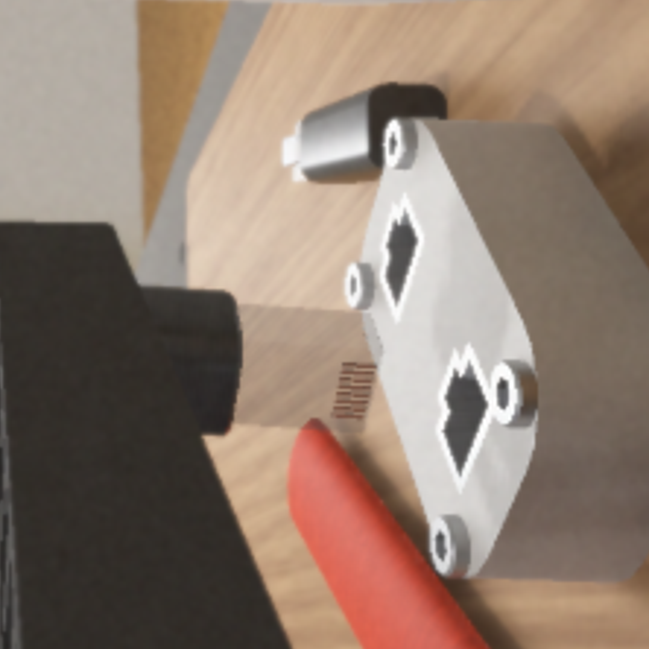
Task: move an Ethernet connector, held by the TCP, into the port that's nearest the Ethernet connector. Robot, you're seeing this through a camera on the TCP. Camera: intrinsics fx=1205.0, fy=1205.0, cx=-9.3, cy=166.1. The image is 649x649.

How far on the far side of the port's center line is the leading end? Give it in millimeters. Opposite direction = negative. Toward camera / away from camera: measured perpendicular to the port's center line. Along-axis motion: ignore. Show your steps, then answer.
Leading end at (368, 373), port at (464, 418)
Gap along the axis ≈ 12.3 mm
Pushed straight in, it lands at (480, 377)
Its miss has a component of 16.7 px toward the camera
Scale that way ≈ 3.65 px/mm
Offset = 16.7 / 3.65 = 4.6 mm
Final answer: -4.6

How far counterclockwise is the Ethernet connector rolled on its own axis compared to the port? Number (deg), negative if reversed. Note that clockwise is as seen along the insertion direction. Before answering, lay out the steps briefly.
Across its leading end, its midline runs from (358, 413) to (378, 330)
Matched to the port, that would run from (357, 409) to (379, 334)
So it's rolled about 7° counterclockwise
Final answer: 7

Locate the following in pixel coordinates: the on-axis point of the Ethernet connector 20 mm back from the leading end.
(185, 360)

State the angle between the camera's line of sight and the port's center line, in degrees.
68°

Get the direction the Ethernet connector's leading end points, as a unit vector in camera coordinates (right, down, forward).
[1.00, 0.06, -0.05]
